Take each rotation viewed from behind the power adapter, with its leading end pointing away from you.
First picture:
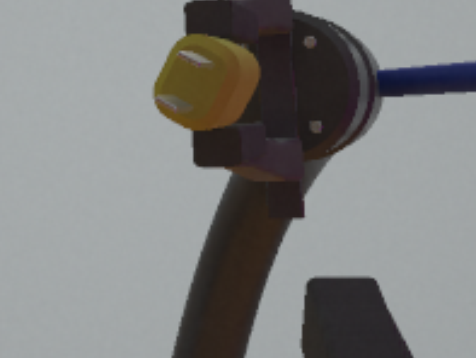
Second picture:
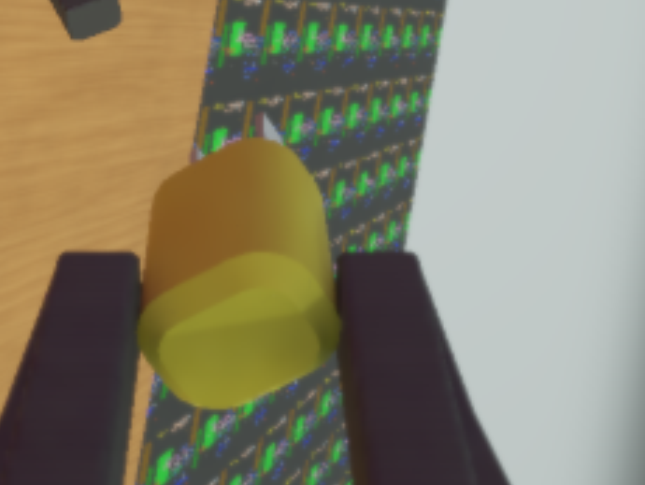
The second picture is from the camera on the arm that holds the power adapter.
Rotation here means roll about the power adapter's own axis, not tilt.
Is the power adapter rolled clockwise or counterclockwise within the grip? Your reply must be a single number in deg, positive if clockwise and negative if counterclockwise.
-31

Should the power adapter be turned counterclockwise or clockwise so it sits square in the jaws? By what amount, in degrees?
Clockwise, 31 degrees
